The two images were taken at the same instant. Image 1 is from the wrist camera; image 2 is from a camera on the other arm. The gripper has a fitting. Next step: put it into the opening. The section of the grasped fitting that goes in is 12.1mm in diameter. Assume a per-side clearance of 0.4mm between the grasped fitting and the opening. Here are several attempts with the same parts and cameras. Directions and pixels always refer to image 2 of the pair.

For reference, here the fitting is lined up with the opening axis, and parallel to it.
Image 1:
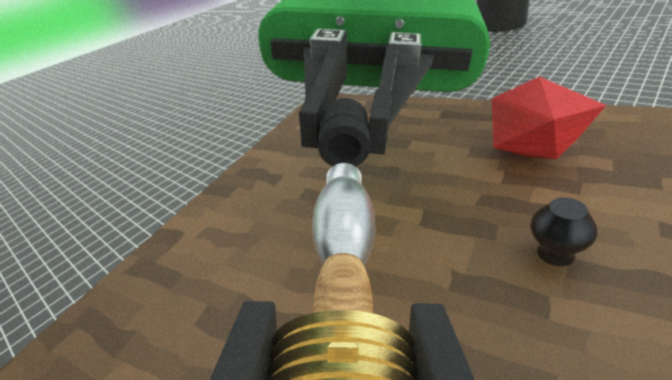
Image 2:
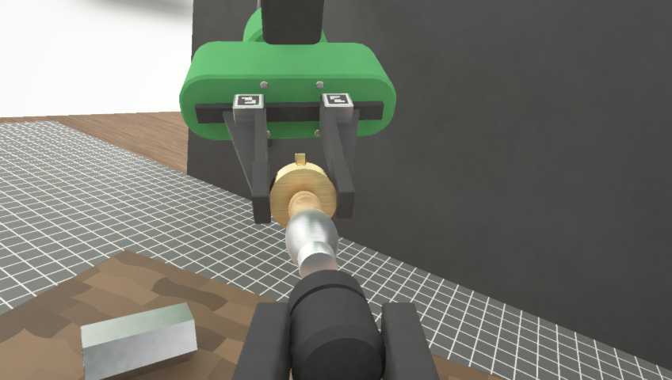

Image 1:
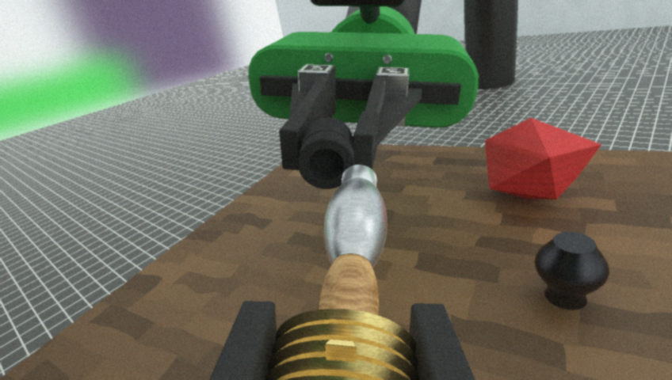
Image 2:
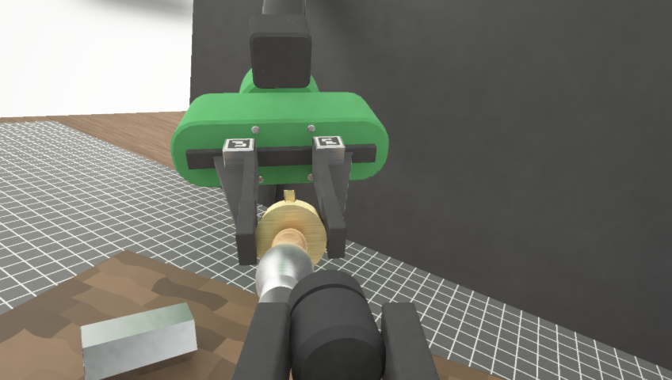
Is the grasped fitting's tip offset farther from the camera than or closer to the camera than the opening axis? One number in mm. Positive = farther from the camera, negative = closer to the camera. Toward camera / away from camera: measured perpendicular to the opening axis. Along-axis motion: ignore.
1.8

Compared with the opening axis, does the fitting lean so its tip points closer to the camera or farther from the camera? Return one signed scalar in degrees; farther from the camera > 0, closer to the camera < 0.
-9

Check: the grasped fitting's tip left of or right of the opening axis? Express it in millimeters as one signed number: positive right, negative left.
-12.1
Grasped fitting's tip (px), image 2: (280, 306)

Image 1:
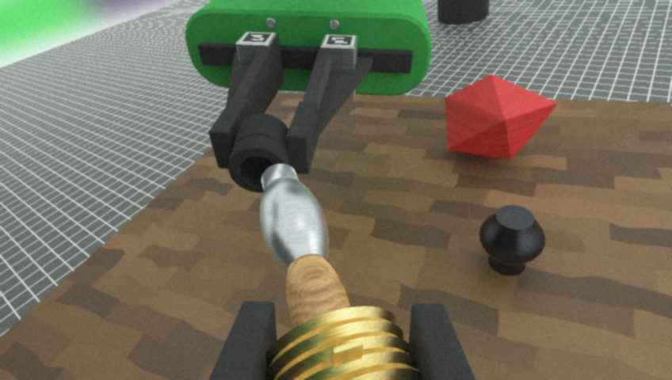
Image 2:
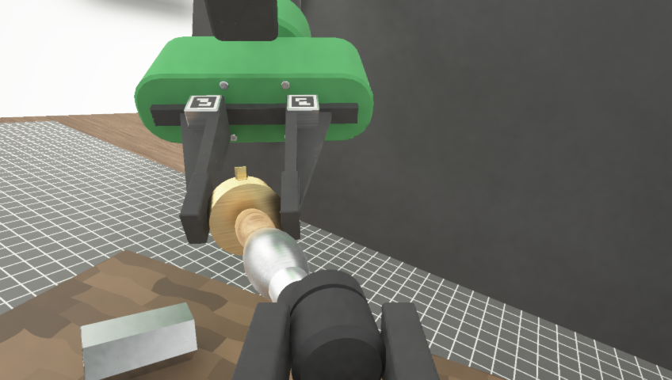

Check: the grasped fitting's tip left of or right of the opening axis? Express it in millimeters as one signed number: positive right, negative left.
-7.4
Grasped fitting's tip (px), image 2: (297, 299)
